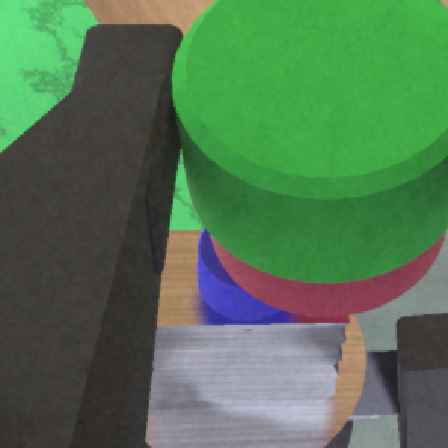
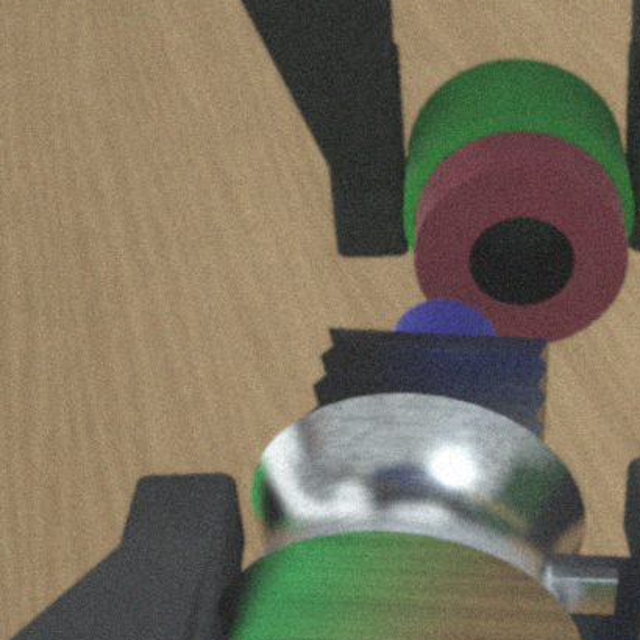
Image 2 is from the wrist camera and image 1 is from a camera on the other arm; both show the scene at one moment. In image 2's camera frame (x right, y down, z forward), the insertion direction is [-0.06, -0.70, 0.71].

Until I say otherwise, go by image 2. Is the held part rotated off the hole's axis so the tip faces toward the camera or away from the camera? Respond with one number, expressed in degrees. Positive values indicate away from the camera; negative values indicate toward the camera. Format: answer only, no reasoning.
0

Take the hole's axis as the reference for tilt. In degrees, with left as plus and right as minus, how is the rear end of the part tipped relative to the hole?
+5°

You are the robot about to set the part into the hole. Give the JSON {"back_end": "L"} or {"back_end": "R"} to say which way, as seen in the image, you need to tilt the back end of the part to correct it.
{"back_end": "R"}

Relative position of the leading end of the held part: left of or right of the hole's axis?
left

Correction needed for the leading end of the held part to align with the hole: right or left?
right

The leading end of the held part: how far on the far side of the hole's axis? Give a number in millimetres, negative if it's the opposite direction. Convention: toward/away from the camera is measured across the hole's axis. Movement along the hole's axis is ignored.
+2.9

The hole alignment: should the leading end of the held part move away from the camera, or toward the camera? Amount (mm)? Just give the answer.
2.9 mm toward
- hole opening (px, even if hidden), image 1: (329, 211)
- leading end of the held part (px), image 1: (250, 244)
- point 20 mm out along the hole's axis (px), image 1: (329, 306)
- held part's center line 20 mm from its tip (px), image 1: (245, 330)
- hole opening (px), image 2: (522, 262)
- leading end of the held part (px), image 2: (446, 339)
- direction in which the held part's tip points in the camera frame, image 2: [0.02, -0.70, 0.72]
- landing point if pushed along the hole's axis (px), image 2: (447, 283)
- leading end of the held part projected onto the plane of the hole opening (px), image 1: (245, 190)

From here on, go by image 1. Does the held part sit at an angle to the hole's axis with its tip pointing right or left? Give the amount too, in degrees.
5° right

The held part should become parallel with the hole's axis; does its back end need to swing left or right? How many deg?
5° right
